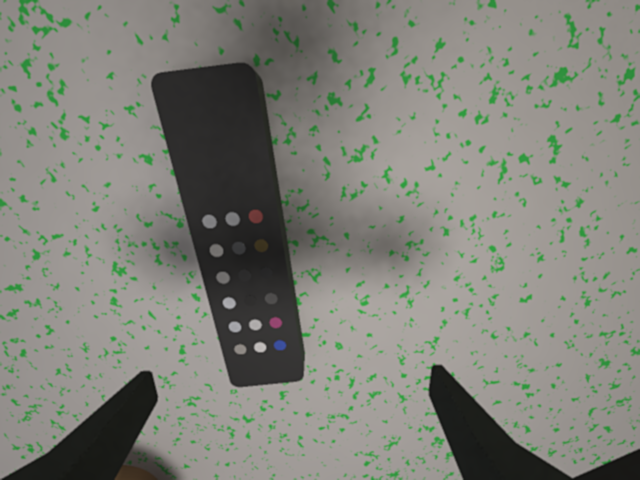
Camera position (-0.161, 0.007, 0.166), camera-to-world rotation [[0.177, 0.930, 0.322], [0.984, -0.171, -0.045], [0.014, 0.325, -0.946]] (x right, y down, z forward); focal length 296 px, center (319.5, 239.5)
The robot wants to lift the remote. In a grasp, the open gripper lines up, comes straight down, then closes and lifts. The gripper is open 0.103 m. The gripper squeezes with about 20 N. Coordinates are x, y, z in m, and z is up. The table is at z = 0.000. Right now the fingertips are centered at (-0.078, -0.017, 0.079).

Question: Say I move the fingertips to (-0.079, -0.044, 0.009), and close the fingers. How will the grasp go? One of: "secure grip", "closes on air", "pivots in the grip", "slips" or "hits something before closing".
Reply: secure grip

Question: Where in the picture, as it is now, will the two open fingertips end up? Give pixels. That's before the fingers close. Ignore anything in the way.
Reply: (171, 297) and (343, 294)
